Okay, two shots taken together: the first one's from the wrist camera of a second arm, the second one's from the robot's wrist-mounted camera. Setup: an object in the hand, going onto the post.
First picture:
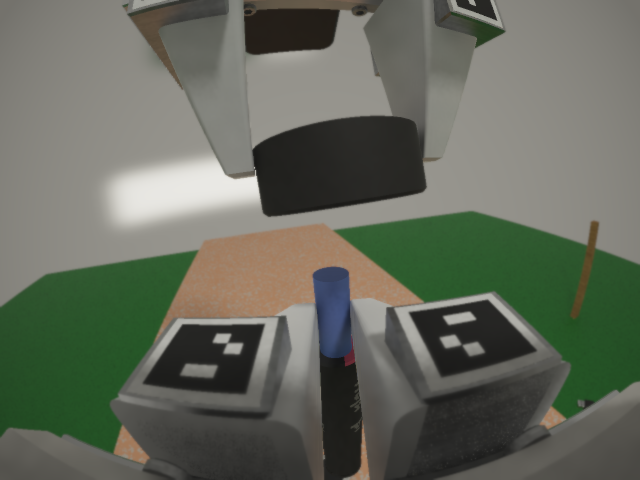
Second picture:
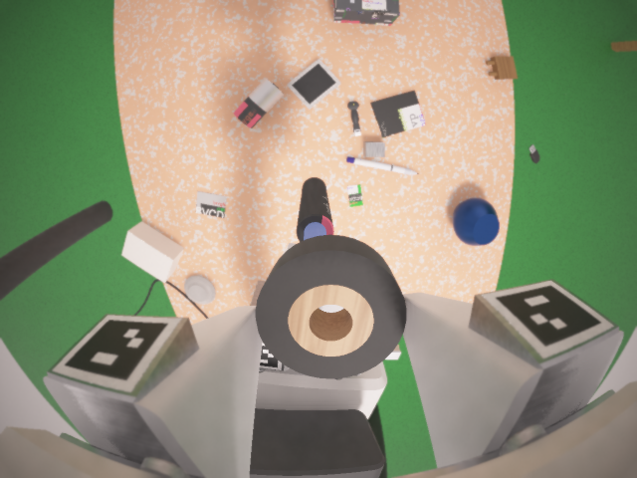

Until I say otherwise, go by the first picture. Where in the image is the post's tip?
(330, 273)
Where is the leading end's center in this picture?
(345, 202)
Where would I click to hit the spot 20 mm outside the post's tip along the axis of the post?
(324, 192)
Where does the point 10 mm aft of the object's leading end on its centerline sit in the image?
(337, 157)
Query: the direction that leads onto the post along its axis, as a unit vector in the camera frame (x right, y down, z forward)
[0.08, 0.95, 0.30]
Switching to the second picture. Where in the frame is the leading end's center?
(331, 296)
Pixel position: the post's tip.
(315, 260)
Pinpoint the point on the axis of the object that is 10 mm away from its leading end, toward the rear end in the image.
(331, 314)
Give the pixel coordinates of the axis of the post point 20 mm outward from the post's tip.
(316, 295)
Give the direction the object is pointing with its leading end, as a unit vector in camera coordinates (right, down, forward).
[0.05, -0.26, 0.96]
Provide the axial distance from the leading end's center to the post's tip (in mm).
18 mm
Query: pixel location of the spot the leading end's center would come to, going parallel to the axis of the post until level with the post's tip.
(328, 265)
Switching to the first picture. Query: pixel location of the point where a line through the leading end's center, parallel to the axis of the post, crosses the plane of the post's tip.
(349, 275)
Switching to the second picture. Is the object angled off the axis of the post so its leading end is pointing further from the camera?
yes
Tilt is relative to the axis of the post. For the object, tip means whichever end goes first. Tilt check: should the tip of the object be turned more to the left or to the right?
left
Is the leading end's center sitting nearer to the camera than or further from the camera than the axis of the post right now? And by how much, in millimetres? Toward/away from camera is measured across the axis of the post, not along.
further, 2 mm
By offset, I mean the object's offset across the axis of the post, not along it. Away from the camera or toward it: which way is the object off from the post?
away
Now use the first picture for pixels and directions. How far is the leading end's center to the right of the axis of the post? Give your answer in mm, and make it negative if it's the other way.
4
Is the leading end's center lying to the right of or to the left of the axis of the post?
right
